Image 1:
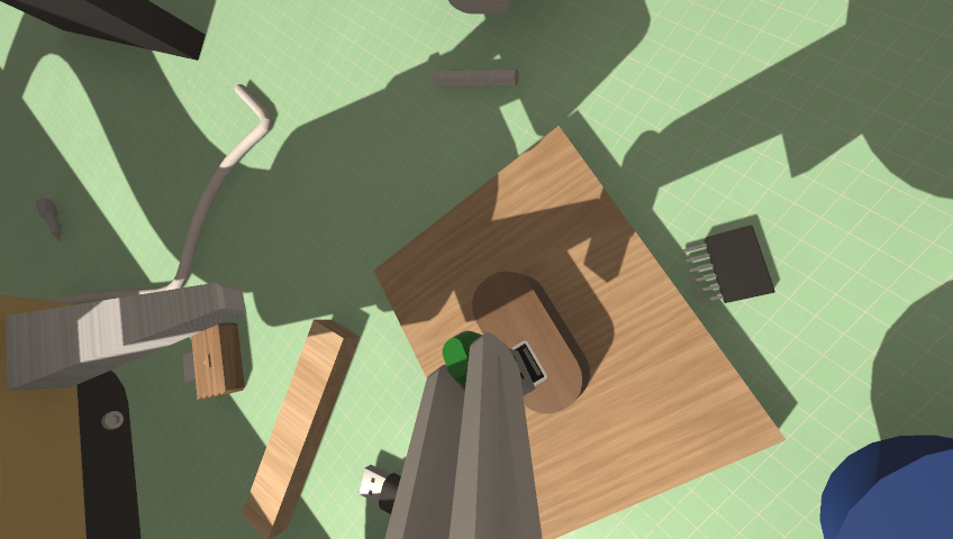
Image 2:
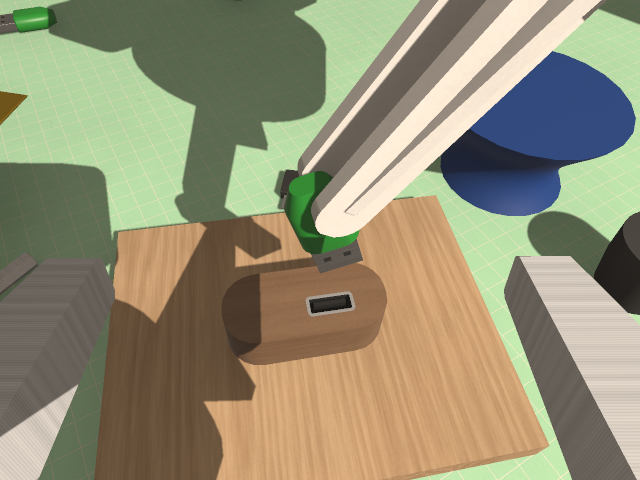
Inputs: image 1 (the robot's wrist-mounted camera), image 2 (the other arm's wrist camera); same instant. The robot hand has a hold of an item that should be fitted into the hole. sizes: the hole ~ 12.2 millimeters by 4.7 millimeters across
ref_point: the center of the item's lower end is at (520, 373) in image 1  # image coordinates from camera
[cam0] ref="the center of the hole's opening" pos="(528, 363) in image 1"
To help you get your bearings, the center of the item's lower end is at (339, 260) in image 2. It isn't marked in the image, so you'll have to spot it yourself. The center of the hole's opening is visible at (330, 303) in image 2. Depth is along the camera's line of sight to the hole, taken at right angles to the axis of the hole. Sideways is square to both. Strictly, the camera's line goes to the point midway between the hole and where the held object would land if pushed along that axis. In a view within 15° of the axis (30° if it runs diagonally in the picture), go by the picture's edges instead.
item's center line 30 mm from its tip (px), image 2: (312, 190)
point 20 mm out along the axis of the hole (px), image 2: (334, 265)

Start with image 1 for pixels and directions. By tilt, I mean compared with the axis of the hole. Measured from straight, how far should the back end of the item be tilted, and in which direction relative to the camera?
3°, toward the camera

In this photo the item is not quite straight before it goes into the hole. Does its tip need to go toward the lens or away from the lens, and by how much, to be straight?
Away from the lens, 3°

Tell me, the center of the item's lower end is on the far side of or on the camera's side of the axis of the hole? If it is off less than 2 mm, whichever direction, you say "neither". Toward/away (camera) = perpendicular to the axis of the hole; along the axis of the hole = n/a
camera's side

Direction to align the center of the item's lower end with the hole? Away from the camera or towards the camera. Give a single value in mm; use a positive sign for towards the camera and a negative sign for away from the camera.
-3
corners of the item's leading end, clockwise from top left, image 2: (317, 260), (359, 247), (363, 260), (320, 274)

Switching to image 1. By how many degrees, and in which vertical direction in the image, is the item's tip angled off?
16° down

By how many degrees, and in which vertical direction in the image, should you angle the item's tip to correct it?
16° up

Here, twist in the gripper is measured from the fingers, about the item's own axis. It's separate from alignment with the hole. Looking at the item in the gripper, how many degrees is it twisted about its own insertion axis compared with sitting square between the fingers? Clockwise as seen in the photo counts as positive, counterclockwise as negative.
3°

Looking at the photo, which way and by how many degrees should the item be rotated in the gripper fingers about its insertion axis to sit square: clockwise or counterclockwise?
counterclockwise, 3°
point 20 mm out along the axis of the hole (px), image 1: (508, 371)
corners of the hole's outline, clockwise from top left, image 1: (513, 350), (525, 343), (544, 376), (532, 383)
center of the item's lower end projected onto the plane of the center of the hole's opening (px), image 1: (538, 365)
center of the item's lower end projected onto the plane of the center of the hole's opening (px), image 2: (335, 295)
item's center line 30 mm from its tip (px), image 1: (460, 358)

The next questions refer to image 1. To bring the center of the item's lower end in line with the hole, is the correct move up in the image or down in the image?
up

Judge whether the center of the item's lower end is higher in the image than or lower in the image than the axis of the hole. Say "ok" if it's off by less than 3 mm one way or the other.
ok
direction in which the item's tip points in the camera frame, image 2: [0.24, 0.54, 0.81]
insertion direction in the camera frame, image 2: [-0.03, 0.61, 0.79]
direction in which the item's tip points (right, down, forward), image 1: [0.53, 0.29, 0.79]

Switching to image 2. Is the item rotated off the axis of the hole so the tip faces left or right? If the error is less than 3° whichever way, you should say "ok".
right

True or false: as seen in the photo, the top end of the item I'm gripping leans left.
True
